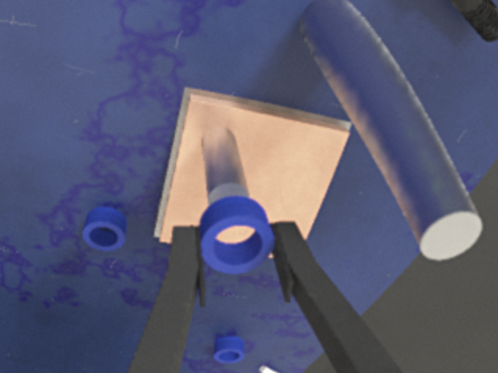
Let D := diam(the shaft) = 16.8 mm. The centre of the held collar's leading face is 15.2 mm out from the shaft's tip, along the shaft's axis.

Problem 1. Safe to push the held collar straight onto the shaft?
Yes. It's lined up and straight, so guide it straight on.
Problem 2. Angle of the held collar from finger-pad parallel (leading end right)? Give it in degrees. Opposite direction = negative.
0
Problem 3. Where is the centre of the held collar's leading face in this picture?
[233, 224]
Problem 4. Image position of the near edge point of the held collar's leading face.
[228, 195]
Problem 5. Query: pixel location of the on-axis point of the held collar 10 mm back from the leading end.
[236, 241]
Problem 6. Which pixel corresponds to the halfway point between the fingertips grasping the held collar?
[234, 233]
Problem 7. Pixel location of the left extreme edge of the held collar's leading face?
[199, 230]
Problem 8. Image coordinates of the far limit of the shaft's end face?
[232, 218]
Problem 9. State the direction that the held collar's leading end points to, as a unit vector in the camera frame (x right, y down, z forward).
[-0.01, -0.57, 0.82]
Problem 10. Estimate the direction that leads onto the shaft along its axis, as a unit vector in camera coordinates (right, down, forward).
[0.01, -0.58, 0.82]
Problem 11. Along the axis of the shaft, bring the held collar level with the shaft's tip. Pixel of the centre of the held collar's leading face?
[229, 201]
